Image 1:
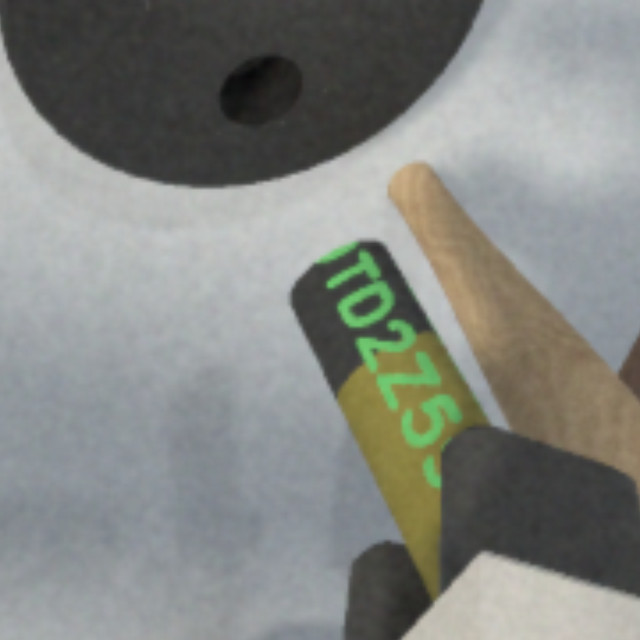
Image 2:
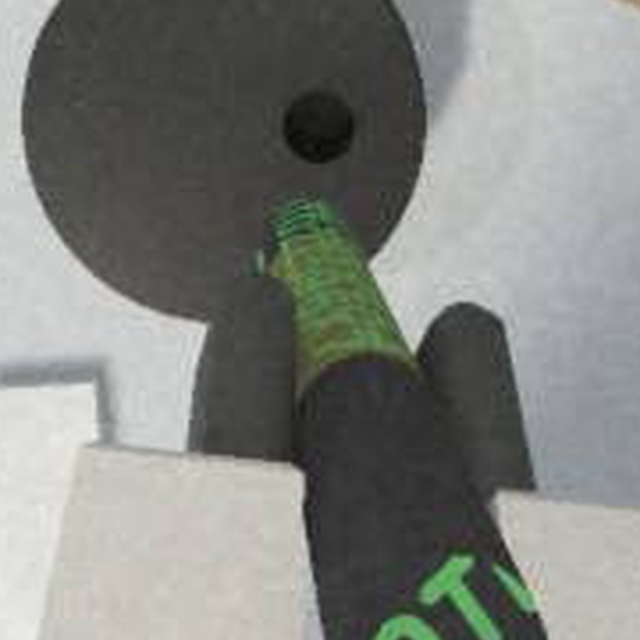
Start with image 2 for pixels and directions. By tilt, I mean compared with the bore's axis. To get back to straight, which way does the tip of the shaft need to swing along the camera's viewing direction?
Toward the camera

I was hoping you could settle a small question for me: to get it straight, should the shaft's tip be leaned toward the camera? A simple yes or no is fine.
Yes

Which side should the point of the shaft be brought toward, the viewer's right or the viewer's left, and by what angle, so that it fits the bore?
The viewer's right, 9°

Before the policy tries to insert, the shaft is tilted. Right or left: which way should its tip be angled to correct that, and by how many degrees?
Right, 9 degrees

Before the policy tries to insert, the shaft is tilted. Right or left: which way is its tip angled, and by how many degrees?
Left, 9 degrees

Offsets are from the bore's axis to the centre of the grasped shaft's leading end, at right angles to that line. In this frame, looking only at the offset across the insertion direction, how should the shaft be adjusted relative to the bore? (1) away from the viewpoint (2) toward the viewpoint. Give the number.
2

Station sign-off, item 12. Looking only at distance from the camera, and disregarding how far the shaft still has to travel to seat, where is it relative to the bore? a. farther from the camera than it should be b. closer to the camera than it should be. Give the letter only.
a
